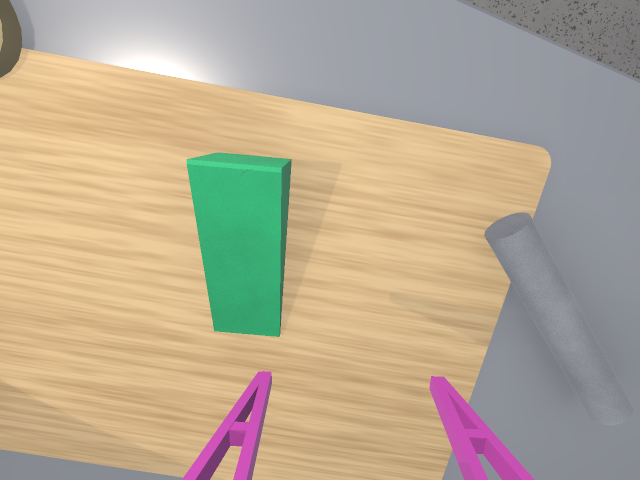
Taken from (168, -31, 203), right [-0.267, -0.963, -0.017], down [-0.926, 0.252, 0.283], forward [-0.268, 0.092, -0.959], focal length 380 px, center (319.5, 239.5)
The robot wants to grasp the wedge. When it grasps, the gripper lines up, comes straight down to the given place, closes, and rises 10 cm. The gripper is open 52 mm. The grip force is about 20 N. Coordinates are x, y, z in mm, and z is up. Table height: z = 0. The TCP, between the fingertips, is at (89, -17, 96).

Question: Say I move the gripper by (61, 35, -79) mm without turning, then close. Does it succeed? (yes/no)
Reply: yes

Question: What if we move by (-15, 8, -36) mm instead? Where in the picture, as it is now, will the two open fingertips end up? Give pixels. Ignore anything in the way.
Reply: (277, 358) and (397, 362)

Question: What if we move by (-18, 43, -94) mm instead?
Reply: (233, 318) and (322, 321)

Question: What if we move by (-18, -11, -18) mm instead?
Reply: (319, 380) and (455, 384)

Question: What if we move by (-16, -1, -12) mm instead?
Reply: (291, 391) and (431, 395)

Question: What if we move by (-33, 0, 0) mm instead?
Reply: (299, 454) and (447, 459)

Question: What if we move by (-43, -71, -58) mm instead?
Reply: (453, 343) and (560, 346)

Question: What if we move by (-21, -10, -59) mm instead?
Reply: (321, 332) and (427, 335)
